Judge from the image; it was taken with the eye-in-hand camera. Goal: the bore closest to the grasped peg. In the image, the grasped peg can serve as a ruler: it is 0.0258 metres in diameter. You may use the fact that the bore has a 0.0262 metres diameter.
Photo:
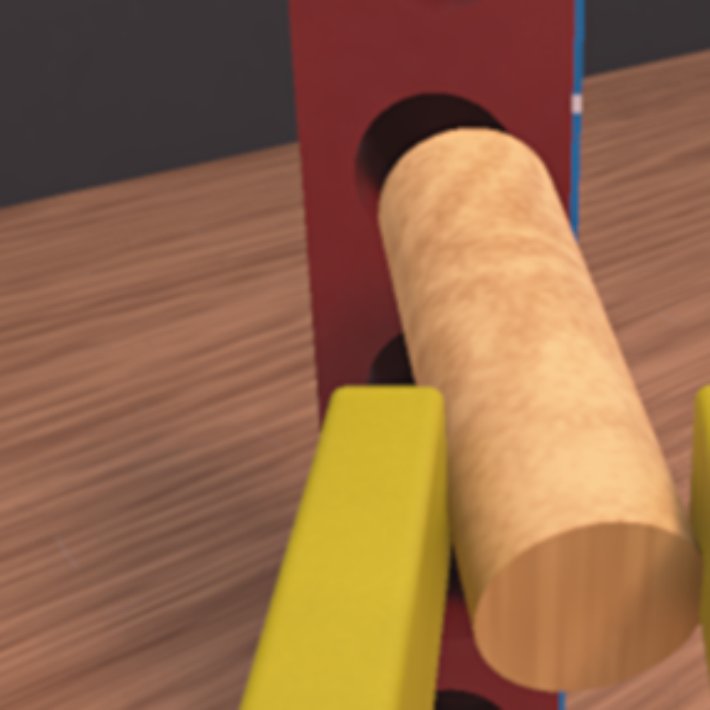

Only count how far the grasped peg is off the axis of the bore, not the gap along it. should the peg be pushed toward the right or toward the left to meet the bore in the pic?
toward the left
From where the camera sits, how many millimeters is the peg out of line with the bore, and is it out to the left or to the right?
5.2 mm, to the right
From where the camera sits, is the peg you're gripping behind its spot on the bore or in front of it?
In front
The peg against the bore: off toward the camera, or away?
toward the camera
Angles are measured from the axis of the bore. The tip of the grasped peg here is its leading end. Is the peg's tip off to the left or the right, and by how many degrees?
The left, 14°
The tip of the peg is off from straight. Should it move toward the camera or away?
away
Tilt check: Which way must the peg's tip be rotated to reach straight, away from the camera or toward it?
The tip must be rotated 10° away from the camera.
